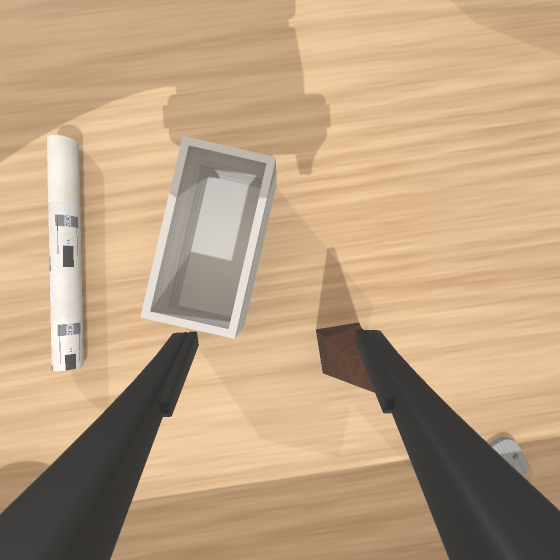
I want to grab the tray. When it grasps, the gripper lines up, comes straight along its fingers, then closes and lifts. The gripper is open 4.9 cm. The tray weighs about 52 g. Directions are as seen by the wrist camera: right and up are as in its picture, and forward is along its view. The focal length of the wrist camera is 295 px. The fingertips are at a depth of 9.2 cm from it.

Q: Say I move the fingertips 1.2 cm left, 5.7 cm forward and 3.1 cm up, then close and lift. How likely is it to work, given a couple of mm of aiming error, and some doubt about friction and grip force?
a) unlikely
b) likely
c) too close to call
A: c
